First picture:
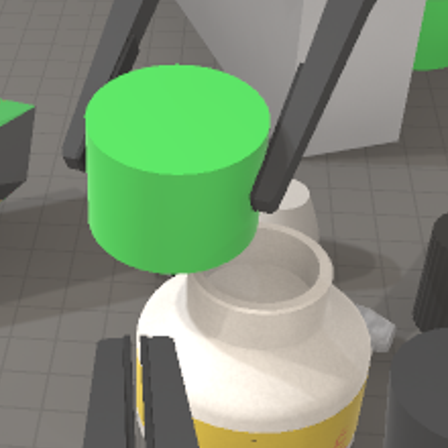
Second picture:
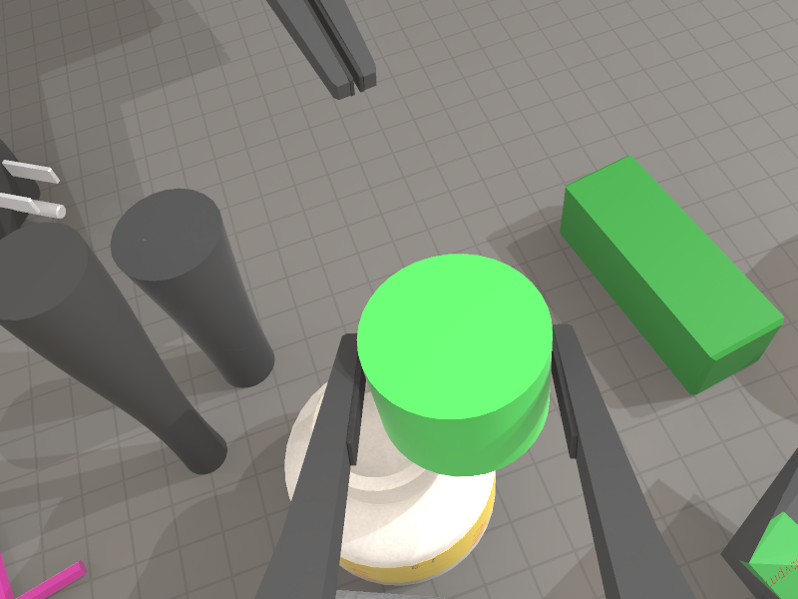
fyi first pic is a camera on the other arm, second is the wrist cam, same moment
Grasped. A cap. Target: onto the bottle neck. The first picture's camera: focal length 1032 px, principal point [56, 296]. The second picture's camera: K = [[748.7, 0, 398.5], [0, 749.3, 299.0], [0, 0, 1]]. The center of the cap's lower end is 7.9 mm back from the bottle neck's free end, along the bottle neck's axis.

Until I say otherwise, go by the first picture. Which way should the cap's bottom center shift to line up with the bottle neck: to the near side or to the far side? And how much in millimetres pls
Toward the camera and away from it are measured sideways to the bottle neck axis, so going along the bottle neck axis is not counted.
Near side, 4.2 mm
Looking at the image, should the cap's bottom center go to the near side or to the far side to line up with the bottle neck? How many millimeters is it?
Near side, 4.2 mm
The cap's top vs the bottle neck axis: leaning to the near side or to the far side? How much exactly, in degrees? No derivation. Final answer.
Near side, 4°
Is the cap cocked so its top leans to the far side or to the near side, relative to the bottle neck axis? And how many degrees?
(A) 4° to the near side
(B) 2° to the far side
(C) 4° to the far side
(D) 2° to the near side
A
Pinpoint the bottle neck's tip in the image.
[259, 264]
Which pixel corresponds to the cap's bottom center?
[172, 216]
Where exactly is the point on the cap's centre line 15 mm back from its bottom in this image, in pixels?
[175, 158]
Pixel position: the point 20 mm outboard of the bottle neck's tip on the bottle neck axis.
[268, 184]
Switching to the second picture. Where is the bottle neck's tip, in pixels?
[377, 422]
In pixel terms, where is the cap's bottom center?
[462, 396]
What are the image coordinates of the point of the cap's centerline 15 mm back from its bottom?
[457, 359]
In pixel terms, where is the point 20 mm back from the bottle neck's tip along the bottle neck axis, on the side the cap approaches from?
[363, 383]
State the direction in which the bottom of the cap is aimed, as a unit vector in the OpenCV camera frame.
[0.14, 0.57, 0.81]
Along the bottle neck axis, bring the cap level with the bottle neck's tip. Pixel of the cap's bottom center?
[464, 411]
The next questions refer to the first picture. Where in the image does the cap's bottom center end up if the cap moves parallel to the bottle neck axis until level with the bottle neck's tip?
[171, 246]
